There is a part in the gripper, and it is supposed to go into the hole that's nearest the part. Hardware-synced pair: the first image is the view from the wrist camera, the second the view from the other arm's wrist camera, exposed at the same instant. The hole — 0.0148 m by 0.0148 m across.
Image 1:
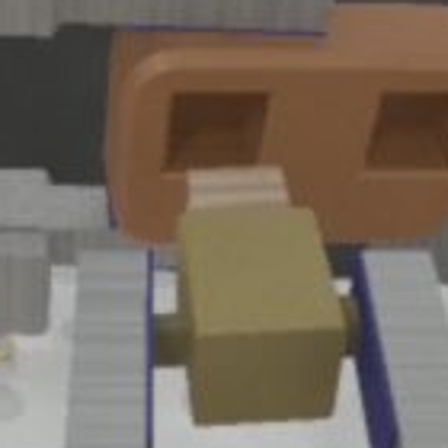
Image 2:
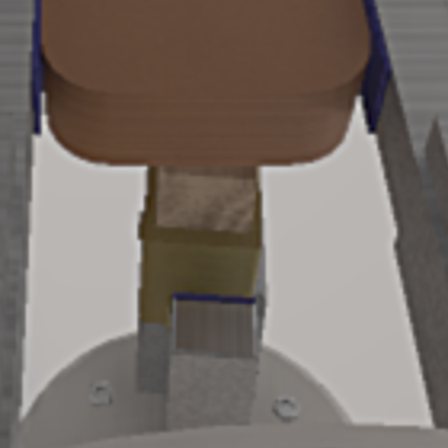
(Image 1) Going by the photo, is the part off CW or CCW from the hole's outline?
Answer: It's off 5° CCW.
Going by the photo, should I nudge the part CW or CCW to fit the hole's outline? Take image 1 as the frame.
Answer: Nudge it 5° CW.
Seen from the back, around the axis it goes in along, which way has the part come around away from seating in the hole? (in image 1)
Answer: Counterclockwise
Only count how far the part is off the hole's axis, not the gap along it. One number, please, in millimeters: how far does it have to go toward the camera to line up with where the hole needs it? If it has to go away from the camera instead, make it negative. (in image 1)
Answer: +1 mm
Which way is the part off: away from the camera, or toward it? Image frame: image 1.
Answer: away
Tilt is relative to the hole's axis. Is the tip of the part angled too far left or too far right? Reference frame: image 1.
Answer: Too far right
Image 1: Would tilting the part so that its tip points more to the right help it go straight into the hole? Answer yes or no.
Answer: no
